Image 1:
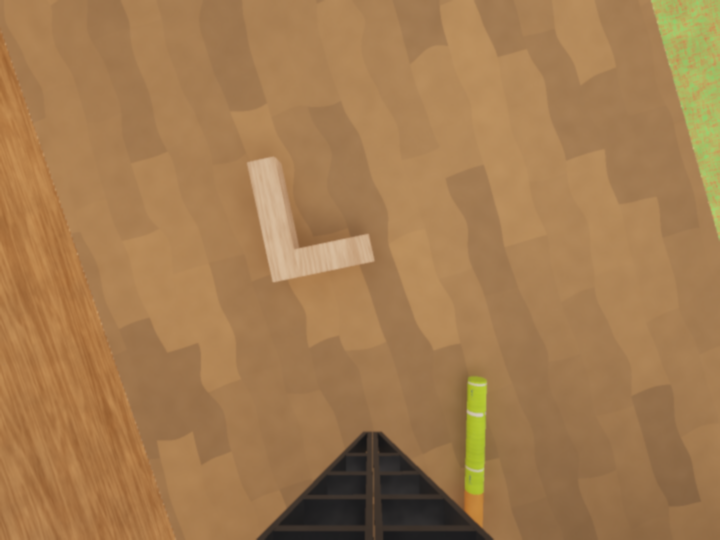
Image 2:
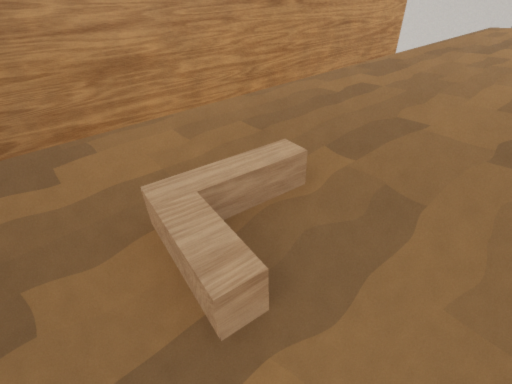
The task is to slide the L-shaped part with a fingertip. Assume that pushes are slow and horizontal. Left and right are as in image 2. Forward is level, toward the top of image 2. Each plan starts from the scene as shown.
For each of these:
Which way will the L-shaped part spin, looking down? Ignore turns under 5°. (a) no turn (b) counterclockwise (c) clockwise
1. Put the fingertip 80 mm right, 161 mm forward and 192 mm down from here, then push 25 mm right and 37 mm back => c
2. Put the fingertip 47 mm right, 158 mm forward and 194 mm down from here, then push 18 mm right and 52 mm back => c
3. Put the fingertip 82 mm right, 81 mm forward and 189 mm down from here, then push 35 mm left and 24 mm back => c
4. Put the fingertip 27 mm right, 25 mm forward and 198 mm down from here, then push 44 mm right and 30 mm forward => b
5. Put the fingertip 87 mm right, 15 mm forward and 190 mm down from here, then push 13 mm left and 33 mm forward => a
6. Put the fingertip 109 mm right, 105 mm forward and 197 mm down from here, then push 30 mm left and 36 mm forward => b
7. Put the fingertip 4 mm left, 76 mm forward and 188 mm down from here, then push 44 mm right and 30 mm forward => c
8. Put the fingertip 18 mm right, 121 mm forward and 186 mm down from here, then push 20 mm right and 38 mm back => b
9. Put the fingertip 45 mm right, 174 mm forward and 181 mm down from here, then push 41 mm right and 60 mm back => c
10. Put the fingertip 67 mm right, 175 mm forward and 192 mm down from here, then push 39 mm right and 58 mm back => c
